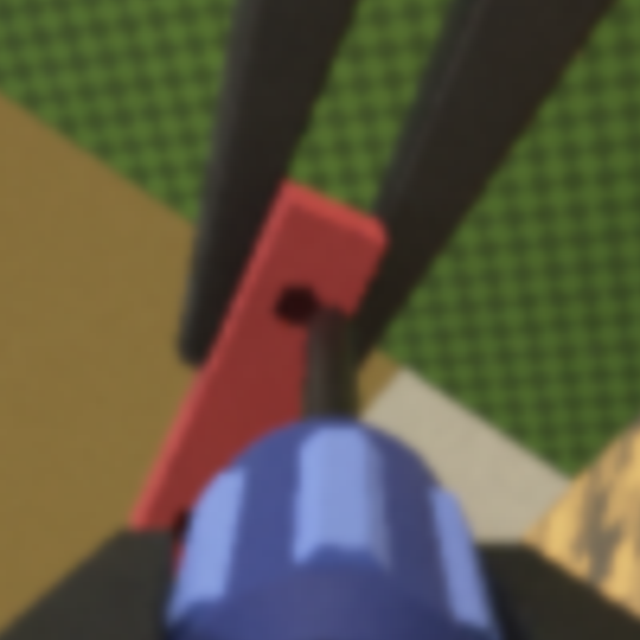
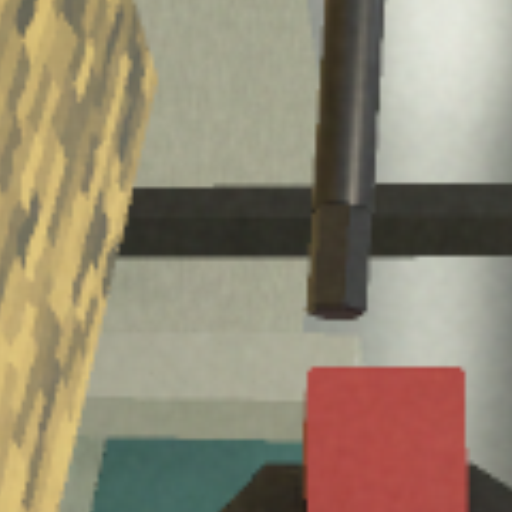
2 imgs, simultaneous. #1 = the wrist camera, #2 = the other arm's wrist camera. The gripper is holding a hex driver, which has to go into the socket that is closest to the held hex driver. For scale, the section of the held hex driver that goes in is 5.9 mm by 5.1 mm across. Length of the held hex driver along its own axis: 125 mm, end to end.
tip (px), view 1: [331, 326]
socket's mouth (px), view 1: [298, 307]
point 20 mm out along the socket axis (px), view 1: [305, 345]
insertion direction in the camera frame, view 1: [0.02, -0.35, 0.94]
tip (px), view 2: [335, 315]
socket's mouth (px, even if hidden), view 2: [374, 391]
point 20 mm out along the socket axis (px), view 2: [372, 187]
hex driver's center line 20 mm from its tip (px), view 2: [348, 113]
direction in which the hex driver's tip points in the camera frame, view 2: [-0.07, 0.99, -0.15]
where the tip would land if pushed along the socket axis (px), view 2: [336, 389]
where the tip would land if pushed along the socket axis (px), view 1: [328, 314]

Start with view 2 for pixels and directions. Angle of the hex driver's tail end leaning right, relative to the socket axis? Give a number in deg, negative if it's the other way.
3.8

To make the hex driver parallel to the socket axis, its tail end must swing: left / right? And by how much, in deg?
3.8° left

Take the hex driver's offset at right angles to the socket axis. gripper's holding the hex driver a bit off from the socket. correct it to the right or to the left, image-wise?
to the right

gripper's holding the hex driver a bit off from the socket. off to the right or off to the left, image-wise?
to the left

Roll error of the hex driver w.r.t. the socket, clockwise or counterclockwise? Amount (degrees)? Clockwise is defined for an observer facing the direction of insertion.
Unclear from this view: somewhere between 0.0° and 31.0° counterclockwise. A closer look or another angle would help.

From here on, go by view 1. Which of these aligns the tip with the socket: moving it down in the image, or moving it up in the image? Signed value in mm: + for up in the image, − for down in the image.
1

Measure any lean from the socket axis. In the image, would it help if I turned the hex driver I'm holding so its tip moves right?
No

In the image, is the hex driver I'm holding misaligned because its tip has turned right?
Yes
